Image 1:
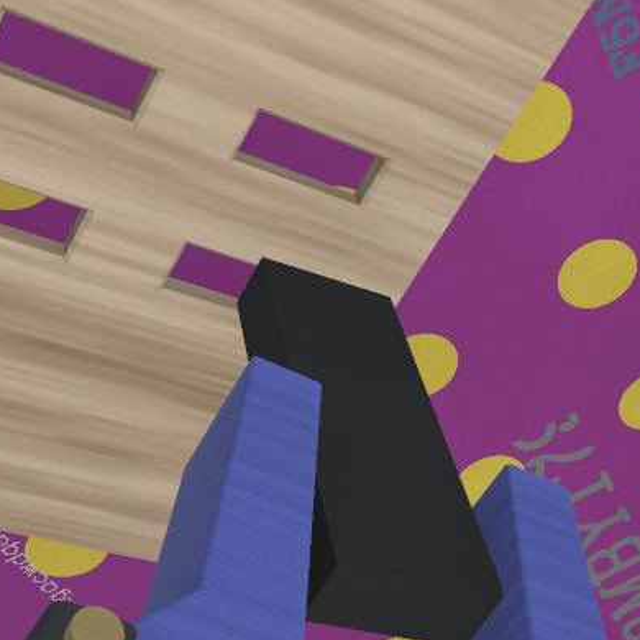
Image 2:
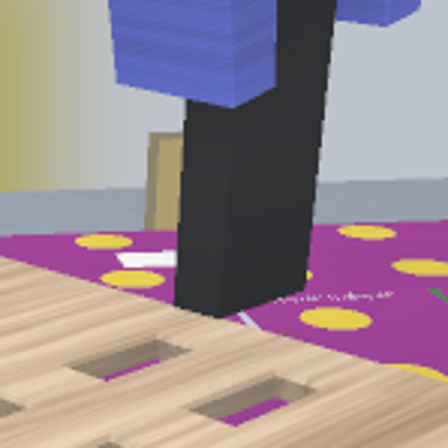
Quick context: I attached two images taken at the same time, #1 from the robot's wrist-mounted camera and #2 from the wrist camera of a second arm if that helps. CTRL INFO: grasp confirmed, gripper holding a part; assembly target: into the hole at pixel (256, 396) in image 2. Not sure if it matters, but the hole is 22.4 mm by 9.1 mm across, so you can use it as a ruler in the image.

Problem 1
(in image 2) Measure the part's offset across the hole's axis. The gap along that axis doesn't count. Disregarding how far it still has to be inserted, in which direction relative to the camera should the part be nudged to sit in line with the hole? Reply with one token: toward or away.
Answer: toward
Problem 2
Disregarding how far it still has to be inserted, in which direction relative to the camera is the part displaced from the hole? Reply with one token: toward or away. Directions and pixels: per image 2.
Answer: away
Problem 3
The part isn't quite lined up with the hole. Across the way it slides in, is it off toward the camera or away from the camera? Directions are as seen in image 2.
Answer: away
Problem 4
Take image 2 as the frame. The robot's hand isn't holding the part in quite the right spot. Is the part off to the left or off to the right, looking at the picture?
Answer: It's off to the left.
